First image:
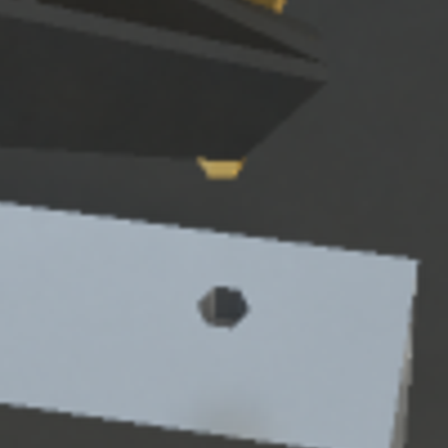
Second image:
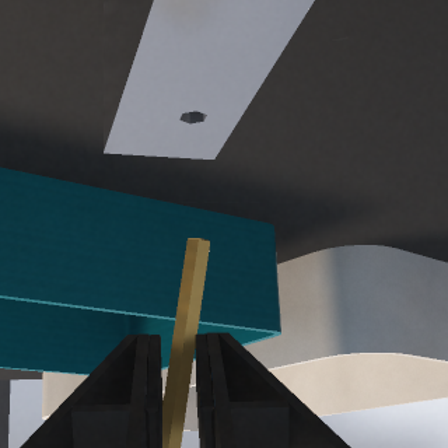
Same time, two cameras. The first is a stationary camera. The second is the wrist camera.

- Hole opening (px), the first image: [223, 307]
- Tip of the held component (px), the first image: [221, 158]
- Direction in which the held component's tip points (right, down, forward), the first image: [-0.10, 0.54, 0.84]
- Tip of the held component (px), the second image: [199, 240]
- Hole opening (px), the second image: [193, 117]
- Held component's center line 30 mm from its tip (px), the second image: [172, 422]
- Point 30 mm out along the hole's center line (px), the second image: [199, 282]
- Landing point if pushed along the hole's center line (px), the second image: [194, 117]
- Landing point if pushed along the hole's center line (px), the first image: [224, 305]

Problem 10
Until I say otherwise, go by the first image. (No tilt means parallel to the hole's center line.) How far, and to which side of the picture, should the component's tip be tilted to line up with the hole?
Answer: 6° to the right

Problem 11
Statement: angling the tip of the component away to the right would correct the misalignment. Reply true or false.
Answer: true

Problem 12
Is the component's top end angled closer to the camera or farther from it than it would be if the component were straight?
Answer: It's angled closer to the camera.

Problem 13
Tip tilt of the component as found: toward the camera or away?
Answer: As found, the tip is tilted 10° away from the camera.

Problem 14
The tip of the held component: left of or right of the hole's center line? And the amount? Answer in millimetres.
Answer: 0 mm

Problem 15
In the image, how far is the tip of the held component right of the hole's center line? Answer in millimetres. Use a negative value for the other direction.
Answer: 0
